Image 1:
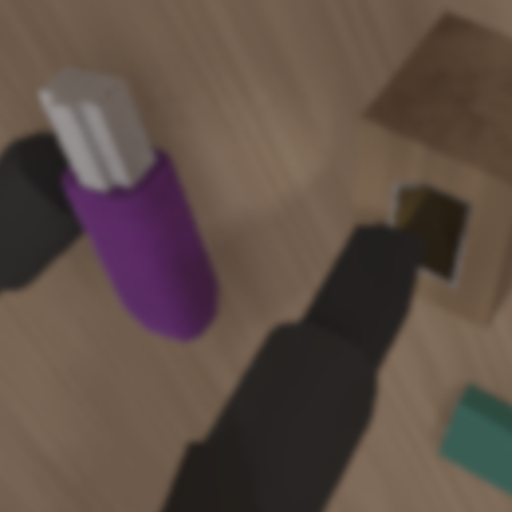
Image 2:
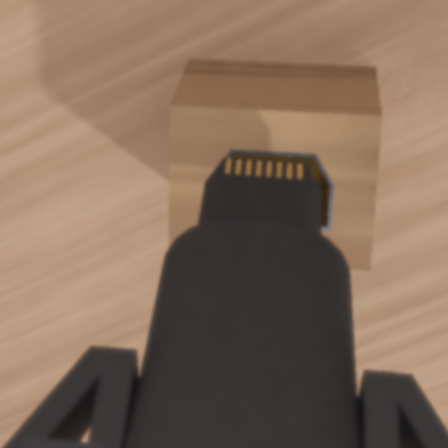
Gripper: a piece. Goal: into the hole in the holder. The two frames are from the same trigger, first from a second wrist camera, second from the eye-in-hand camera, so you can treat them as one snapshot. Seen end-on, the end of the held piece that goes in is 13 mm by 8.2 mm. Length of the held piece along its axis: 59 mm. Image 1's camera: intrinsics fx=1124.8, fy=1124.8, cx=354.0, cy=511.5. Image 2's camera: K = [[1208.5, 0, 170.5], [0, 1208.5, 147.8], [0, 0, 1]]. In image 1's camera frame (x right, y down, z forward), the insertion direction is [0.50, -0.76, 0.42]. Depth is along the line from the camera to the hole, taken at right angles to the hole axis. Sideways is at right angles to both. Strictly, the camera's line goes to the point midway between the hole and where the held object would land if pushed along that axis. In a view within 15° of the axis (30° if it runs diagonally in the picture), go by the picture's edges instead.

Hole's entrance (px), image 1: (427, 230)
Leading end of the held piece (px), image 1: (385, 263)
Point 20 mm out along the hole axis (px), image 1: (341, 350)
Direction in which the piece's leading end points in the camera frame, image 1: [0.40, -0.79, 0.46]
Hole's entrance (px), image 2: (271, 189)
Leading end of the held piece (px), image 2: (262, 192)
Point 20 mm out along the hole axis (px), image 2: (262, 262)
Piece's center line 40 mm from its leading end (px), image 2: (245, 419)
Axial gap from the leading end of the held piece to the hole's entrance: 6.1 mm
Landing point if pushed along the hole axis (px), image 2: (264, 172)
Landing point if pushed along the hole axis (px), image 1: (410, 228)

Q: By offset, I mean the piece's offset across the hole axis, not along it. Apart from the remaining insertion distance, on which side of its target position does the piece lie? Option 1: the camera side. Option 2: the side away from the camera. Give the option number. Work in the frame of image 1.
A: 2

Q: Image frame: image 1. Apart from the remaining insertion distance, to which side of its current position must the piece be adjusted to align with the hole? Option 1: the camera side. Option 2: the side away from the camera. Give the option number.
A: 1

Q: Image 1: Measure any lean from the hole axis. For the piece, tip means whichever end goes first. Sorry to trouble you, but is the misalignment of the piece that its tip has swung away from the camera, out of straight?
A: Yes

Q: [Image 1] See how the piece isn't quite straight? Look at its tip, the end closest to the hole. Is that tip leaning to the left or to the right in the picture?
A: Left

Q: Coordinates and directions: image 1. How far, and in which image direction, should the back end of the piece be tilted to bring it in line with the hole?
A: 5° to the left

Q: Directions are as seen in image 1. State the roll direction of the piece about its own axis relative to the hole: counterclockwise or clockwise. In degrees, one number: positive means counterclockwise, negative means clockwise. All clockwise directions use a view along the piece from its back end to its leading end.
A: -2

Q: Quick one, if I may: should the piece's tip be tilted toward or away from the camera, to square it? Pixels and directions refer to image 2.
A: Away
